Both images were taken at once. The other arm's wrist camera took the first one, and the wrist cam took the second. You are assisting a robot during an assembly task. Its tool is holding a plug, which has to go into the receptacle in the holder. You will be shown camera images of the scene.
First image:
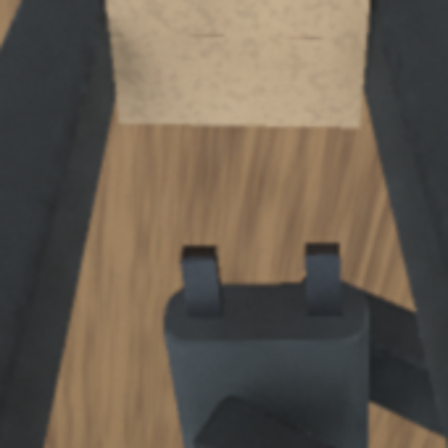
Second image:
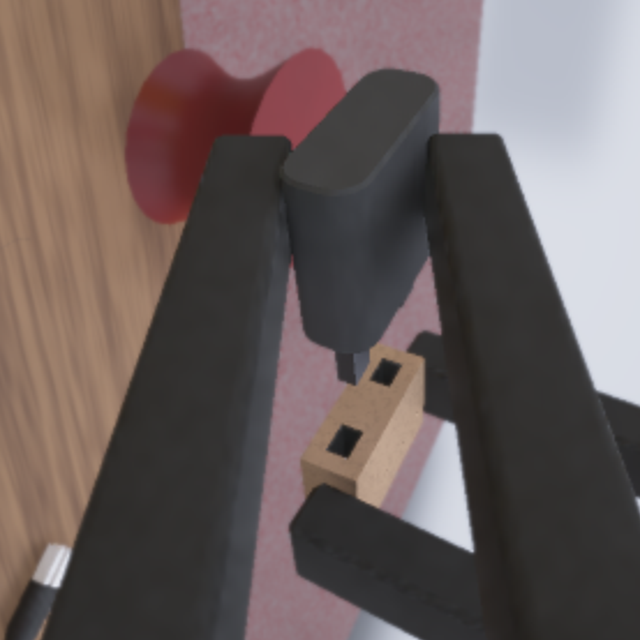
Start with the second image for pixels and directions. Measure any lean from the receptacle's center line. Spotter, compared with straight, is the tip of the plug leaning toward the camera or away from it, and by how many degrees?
Away from the camera, 4°

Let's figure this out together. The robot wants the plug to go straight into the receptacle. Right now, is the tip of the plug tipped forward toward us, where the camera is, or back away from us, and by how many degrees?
Back away from us, 4 degrees.

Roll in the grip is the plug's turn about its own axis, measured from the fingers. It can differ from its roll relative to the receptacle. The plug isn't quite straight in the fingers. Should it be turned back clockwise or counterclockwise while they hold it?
It should be turned back counterclockwise, 26 degrees.

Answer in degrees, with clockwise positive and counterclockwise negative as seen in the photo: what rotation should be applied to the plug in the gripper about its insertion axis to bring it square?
-26°

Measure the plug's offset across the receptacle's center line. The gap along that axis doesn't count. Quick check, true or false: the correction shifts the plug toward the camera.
False

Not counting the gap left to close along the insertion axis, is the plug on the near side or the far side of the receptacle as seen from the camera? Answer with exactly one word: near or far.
near

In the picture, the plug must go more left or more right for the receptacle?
More left
